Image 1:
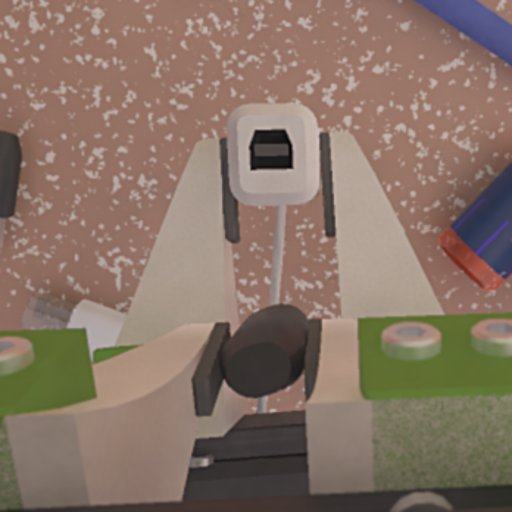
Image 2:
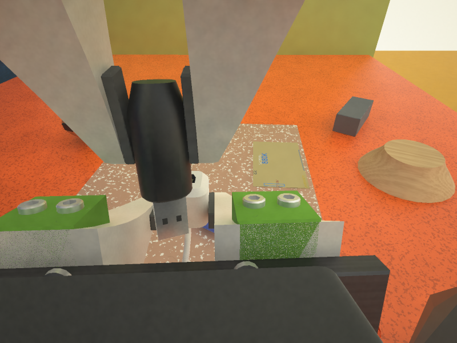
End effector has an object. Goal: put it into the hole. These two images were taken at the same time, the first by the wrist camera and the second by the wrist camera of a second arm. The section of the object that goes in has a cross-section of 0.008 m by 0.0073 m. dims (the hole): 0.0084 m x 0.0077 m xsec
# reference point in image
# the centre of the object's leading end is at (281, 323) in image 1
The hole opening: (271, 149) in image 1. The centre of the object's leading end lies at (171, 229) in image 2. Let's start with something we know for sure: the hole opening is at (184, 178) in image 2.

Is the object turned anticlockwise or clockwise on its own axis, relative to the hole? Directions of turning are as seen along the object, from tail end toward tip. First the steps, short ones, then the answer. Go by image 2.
Across its tip, its midline runs from (156, 232) to (185, 226)
Matched to the hole, that would run from (157, 229) to (186, 229)
So it's rolled about 20° anticlockwise
Final answer: anticlockwise
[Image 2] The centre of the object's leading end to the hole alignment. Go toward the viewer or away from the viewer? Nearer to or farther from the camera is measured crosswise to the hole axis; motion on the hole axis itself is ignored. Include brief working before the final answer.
Tip at (171, 229), hole at (184, 178)
Gap along the axis ≈ 1.5 mm
Pushed straight in, it lands at (172, 233)
Its miss has a component of 52.0 px toward the viewer
Scale that way ≈ 1.57 px/mm
Offset = 52.0 / 1.57 = 33.1 mm
Final answer: away
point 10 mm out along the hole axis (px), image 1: (265, 144)
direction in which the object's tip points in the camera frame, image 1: [-0.06, -0.11, 0.99]
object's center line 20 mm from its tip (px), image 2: (163, 163)
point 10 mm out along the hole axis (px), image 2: (183, 154)
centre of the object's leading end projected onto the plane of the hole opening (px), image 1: (281, 321)
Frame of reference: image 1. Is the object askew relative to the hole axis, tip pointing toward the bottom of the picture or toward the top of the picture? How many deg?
0°
